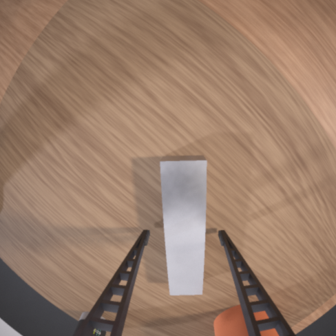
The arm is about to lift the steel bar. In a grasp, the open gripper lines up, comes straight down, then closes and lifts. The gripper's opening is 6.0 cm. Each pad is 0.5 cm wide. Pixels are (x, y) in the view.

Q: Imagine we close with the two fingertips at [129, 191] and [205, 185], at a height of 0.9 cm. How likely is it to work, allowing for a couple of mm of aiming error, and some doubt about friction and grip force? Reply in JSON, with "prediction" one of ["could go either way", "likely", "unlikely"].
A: {"prediction": "could go either way"}
